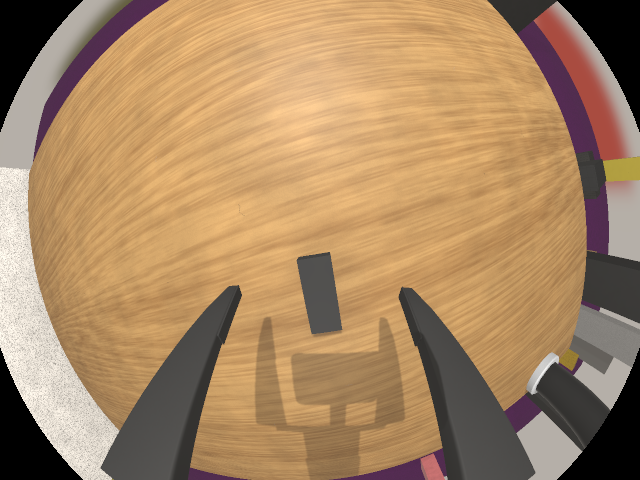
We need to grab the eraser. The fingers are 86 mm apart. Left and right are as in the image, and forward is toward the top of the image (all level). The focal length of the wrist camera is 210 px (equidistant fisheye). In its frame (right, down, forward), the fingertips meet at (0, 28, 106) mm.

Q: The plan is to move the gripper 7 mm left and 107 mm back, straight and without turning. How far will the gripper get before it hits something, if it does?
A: All the way
